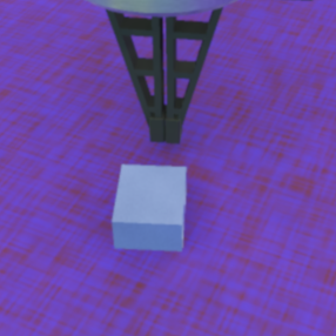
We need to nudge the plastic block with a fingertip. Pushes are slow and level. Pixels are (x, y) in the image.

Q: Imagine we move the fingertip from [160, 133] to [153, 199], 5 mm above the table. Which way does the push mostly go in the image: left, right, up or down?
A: down

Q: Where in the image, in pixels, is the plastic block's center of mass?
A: [151, 206]

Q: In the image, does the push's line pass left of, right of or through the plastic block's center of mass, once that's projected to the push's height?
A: Through it

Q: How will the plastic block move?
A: It slides along with almost no turn.
